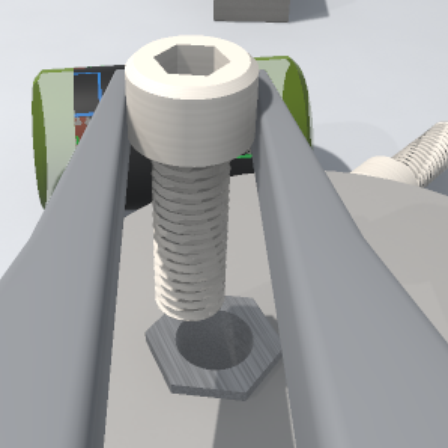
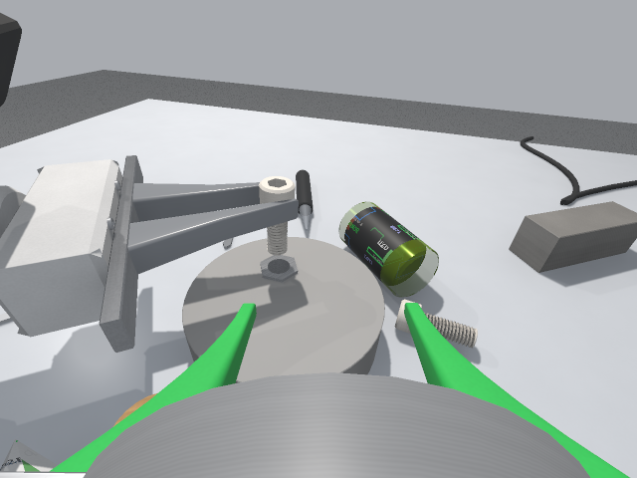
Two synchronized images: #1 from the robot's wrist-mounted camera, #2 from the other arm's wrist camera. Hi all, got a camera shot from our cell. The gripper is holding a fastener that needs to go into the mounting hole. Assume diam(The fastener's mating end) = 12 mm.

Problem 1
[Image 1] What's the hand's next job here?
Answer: Shift the fastener 4 mm right. Then guide it straight in.
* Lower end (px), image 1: (189, 297)
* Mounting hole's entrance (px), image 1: (214, 338)
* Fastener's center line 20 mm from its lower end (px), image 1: (190, 200)
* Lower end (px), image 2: (277, 249)
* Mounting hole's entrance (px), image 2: (278, 266)
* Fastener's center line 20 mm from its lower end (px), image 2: (277, 221)
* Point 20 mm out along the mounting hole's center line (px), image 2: (277, 239)
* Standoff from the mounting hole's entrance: 9 mm
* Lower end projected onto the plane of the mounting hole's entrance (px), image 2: (277, 261)
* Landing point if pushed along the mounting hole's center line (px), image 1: (189, 335)
